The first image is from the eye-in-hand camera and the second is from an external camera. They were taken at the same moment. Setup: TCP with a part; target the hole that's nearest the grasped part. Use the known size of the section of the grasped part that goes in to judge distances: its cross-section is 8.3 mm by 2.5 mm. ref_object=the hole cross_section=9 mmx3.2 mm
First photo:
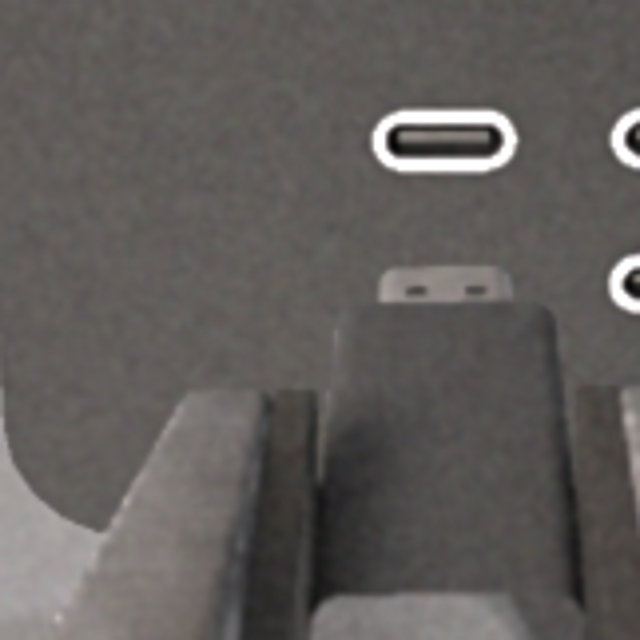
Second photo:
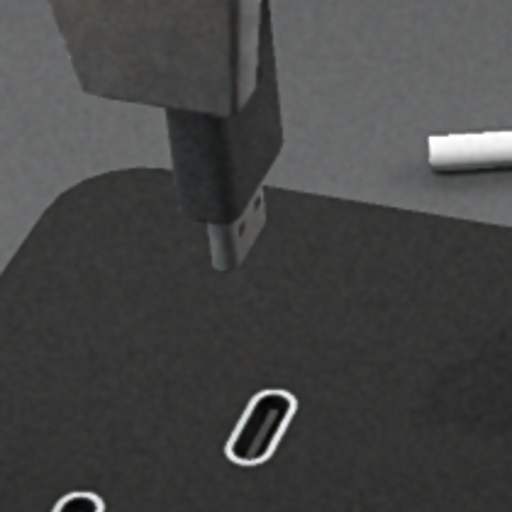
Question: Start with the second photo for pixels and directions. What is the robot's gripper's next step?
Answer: It's lined up and straight, so slide it straight in.
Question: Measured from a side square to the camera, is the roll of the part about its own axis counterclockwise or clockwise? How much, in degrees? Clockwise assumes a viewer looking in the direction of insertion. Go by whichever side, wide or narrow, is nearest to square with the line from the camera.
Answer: Clockwise, 25.6°
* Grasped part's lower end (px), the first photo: [445, 283]
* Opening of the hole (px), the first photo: [444, 140]
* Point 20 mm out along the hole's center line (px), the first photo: [445, 273]
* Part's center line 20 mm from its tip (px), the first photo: [447, 466]
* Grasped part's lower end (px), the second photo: [239, 243]
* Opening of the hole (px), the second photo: [261, 427]
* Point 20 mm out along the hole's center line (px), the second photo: [241, 255]
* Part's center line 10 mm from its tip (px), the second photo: [228, 151]
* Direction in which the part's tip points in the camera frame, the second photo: [0.13, 0.83, 0.54]
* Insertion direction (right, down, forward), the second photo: [0.13, 0.83, 0.54]
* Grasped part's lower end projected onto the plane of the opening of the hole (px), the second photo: [261, 427]
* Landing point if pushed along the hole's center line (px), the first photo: [444, 140]
